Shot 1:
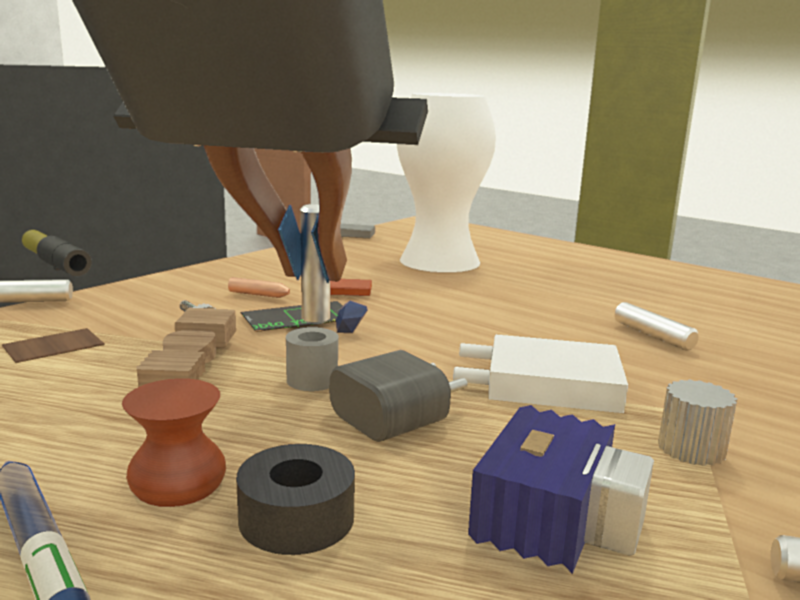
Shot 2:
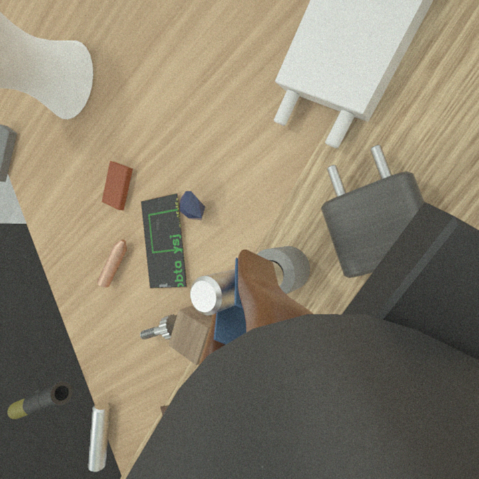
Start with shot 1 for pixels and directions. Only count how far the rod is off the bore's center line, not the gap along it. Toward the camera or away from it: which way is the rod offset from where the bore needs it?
Toward
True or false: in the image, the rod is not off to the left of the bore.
True
